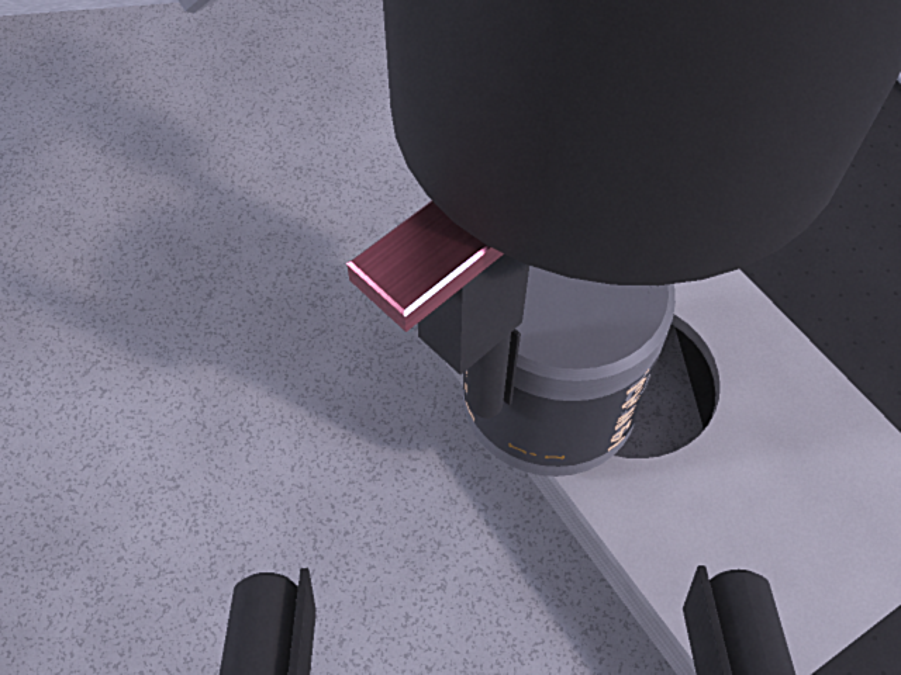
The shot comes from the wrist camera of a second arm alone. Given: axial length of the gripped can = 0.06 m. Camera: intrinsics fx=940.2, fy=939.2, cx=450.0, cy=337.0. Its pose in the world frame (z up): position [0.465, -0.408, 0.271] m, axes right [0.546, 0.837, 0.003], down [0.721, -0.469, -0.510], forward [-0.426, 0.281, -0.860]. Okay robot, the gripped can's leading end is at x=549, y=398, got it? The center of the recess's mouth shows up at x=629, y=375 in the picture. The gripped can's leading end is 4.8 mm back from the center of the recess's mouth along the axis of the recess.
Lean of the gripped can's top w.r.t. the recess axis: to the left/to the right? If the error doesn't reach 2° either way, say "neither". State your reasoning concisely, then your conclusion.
Bottom at x=549, y=398
50 mm back along its center line: x=566, y=306
If it were straight, that would be at x=568, y=307
The difference has a component of 2.5 px to the left
At about 4.03 px/mm, that's 2.5 / 4.03 = 0.6 mm
Its top leans asin(0.6 / 50) = 1° that way, so its bottom points to the right
Answer: neither

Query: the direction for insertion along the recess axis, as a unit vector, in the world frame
[0.00, 0.00, -1.00]

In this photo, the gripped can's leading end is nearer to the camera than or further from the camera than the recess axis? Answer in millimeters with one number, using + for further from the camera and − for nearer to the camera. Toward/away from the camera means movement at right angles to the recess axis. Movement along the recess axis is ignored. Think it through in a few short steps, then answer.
Bottom at x=549, y=398, recess at x=629, y=375
Gap along the axis ≈ 4.8 mm
Pushed straight in, it lands at x=548, y=405
Its miss has a component of 51.4 px nearer to the camera
Scale that way ≈ 2.9 px/mm
Offset = 51.4 / 2.9 = 17.7 mm
Answer: -17.7

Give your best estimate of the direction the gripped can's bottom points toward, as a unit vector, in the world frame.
[0.01, 0.00, -1.00]

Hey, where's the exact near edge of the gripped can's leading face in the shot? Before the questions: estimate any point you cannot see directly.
x=528, y=468

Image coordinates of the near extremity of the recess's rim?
x=608, y=454

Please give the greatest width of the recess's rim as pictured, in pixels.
184 px

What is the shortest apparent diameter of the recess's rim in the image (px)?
155 px

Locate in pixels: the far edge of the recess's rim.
x=647, y=303

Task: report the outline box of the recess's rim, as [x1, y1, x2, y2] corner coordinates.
[538, 299, 719, 458]
